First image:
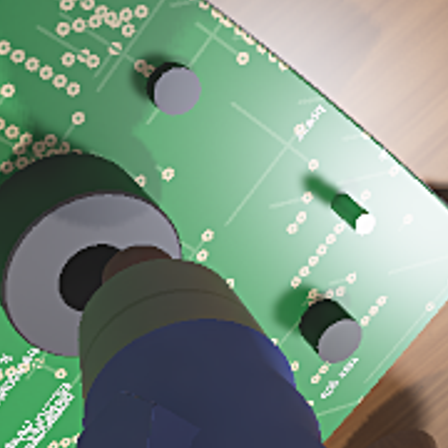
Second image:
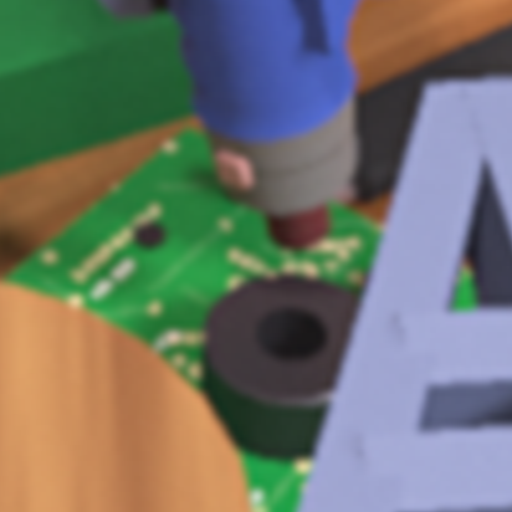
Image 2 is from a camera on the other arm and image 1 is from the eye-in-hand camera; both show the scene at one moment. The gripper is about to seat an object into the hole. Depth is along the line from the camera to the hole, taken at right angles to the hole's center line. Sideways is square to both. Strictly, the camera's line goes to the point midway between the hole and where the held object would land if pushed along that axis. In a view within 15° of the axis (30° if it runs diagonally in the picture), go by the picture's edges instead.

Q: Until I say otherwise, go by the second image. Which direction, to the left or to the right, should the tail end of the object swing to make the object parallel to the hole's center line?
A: right
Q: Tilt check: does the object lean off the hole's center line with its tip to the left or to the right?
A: right
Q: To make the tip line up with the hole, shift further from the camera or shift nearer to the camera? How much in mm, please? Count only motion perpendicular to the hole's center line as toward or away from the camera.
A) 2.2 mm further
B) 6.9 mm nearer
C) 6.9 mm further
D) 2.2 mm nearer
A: B
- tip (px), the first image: (139, 276)
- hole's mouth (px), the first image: (95, 278)
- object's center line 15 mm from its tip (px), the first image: (169, 355)
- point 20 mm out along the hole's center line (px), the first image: (160, 372)
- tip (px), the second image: (299, 230)
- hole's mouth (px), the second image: (291, 334)
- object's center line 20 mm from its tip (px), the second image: (277, 110)
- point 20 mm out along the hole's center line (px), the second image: (300, 221)
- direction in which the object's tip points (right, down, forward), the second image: [0.22, 0.74, 0.64]
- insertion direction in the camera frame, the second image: [0.04, 0.74, 0.67]
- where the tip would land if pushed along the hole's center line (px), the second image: (294, 295)
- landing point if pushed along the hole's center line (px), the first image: (100, 227)
